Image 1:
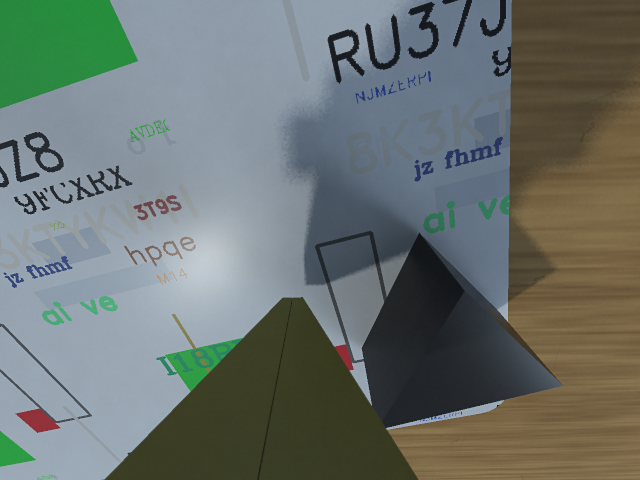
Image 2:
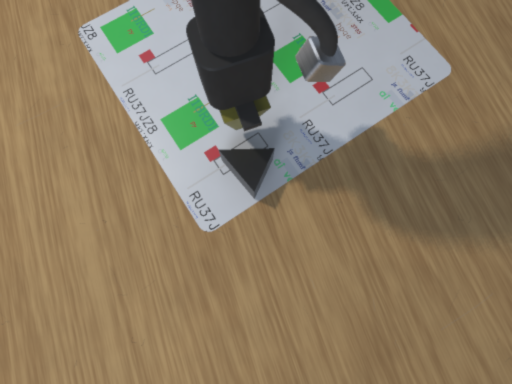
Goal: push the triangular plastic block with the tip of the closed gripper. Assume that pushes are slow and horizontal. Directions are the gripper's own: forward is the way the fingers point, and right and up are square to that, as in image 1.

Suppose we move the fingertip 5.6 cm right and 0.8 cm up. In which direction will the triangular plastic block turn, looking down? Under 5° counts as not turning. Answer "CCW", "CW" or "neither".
CW
